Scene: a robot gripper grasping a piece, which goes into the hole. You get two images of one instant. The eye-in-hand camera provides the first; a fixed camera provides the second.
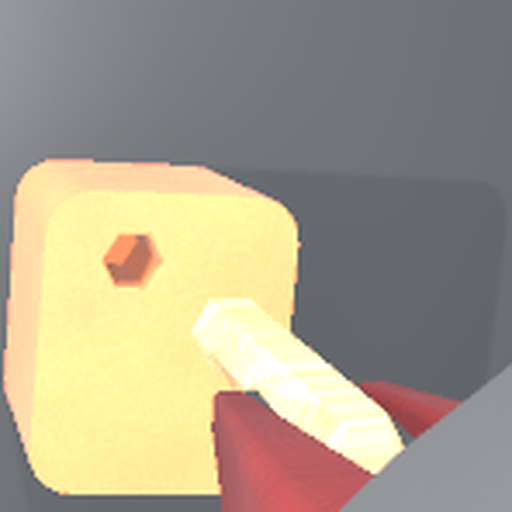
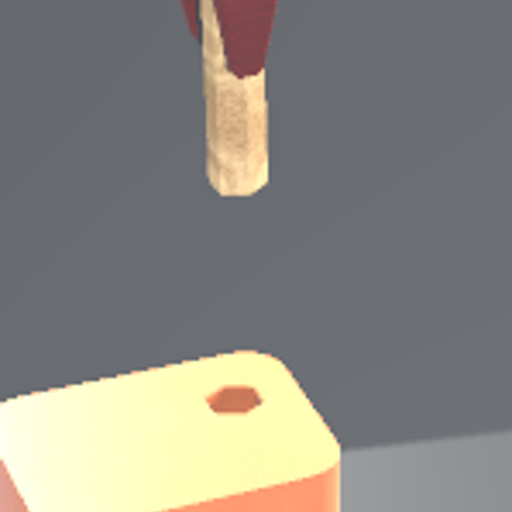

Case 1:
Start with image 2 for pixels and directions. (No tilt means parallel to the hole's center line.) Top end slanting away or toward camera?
toward
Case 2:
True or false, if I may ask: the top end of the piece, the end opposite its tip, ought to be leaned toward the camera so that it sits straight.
False
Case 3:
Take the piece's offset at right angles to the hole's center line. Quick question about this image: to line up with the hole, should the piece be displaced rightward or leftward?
It should be displaced leftward.
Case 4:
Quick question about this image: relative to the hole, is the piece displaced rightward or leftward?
It's displaced rightward.
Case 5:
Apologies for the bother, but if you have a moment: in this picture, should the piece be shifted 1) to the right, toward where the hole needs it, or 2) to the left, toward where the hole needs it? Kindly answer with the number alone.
2
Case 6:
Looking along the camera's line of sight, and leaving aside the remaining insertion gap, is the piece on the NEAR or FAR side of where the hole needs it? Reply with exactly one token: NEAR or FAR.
NEAR
